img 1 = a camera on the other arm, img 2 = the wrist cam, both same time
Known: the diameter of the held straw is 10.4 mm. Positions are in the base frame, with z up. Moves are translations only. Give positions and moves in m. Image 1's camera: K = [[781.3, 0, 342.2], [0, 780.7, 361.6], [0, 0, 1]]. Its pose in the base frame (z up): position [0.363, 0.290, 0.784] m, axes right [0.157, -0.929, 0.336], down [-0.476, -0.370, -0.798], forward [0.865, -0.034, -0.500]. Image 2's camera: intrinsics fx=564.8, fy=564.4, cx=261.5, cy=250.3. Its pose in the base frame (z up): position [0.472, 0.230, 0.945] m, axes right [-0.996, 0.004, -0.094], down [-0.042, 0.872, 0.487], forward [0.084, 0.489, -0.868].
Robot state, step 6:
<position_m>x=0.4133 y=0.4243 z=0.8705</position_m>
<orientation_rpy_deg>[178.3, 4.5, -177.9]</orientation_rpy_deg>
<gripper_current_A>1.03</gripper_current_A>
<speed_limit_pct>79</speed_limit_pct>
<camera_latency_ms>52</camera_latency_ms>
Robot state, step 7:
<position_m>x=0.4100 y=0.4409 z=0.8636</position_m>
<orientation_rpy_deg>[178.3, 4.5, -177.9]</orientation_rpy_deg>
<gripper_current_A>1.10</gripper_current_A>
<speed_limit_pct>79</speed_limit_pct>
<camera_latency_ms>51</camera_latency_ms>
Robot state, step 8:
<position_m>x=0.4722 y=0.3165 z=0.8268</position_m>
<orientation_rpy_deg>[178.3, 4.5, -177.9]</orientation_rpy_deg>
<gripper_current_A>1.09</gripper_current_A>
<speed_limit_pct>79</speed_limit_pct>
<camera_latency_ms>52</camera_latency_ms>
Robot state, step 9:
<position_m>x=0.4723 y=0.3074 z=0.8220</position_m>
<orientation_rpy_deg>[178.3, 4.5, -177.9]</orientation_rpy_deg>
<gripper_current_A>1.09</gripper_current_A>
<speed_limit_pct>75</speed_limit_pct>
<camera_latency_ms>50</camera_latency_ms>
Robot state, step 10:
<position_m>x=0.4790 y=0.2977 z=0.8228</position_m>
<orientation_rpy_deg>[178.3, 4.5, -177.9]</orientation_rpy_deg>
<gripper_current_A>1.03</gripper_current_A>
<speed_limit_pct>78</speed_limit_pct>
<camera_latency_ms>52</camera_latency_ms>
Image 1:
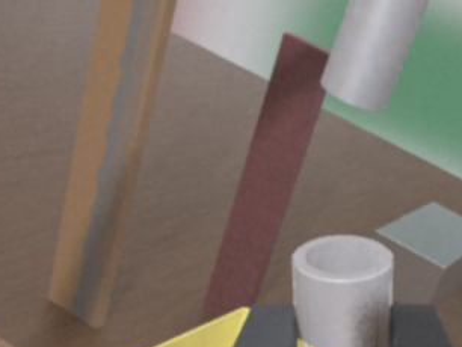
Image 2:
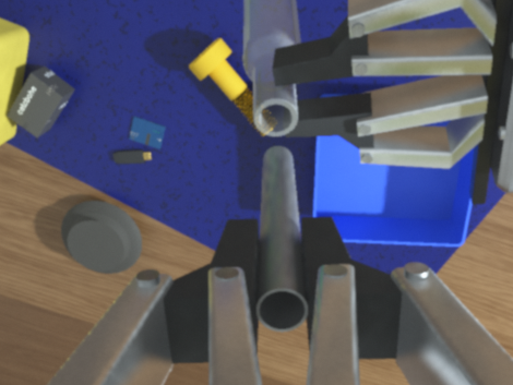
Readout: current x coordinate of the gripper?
0.4790 m
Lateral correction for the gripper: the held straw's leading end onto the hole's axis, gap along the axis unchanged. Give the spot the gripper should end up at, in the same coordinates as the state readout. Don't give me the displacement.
x=0.4791 y=0.2992 z=0.8223
